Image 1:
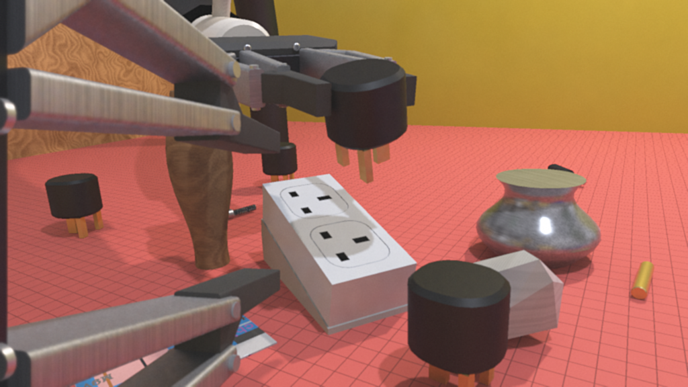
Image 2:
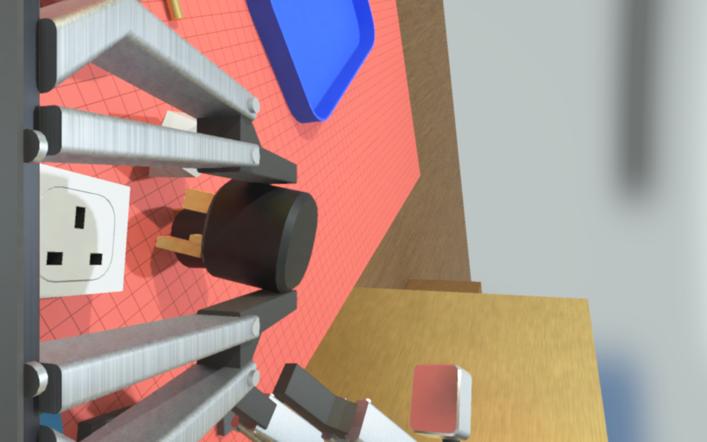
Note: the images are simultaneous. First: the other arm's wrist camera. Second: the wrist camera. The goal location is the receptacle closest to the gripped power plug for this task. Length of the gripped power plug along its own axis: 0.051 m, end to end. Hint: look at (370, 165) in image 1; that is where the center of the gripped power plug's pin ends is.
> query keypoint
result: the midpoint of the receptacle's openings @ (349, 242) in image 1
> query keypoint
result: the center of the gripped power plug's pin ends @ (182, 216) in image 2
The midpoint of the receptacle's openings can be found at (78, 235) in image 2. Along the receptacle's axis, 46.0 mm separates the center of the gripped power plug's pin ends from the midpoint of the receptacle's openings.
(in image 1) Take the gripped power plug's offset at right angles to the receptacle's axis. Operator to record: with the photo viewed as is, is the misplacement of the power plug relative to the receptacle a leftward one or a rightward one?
Rightward

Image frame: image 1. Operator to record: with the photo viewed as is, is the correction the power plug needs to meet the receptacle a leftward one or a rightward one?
Leftward

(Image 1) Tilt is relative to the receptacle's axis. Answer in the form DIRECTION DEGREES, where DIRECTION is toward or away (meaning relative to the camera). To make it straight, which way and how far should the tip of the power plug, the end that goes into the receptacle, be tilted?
toward 6

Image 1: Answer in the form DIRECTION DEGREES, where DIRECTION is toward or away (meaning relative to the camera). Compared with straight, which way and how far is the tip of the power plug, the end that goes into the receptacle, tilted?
away 6

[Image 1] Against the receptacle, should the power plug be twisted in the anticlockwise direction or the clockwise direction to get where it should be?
clockwise

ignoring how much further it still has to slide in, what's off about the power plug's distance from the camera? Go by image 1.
it's too far
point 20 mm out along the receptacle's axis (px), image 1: (352, 211)
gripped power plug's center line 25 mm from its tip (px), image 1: (366, 121)
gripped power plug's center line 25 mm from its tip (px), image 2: (240, 229)
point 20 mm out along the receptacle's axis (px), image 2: (122, 236)
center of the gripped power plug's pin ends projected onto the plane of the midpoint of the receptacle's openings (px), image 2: (79, 215)
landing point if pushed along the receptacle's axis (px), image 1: (362, 239)
